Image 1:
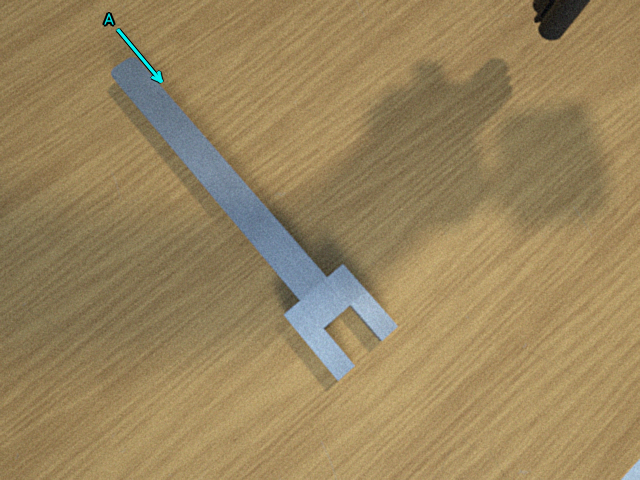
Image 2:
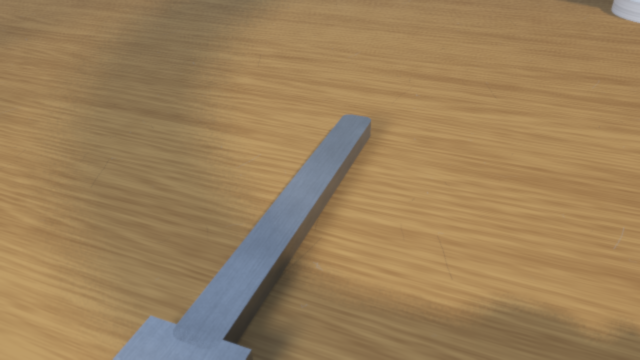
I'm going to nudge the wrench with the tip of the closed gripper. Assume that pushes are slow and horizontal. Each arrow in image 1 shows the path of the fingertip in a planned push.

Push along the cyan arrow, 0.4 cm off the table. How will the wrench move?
It slides along with almost no turn.

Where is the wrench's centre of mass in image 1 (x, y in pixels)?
(246, 211)
